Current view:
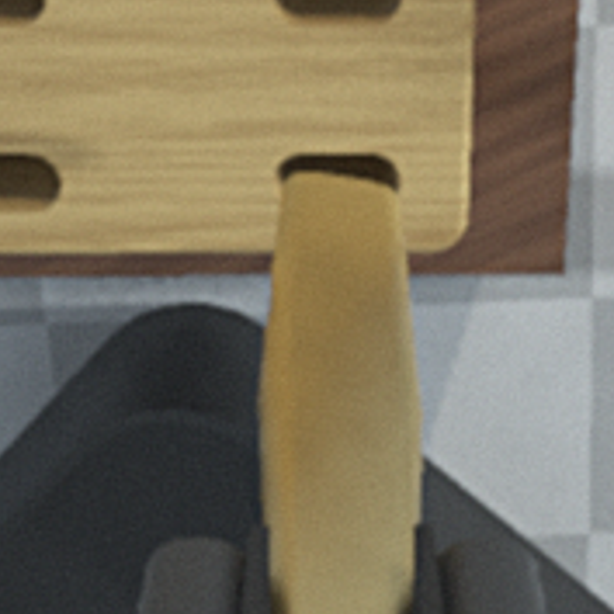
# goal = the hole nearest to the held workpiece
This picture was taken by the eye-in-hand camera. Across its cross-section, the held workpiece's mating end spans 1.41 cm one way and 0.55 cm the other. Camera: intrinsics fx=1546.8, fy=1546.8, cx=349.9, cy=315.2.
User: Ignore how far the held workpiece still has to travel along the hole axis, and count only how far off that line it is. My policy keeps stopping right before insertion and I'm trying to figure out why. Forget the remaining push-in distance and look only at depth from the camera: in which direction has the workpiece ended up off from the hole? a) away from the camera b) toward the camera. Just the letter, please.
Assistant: b

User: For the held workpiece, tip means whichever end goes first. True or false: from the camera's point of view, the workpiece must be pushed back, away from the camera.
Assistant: True

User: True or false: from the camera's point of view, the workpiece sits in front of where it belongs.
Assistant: True

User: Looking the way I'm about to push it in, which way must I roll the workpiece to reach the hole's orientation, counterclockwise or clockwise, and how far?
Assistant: Counterclockwise, 10°.

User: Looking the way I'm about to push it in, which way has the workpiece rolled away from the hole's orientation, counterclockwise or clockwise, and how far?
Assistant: Clockwise, 10°.

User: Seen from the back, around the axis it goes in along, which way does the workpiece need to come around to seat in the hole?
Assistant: Counterclockwise
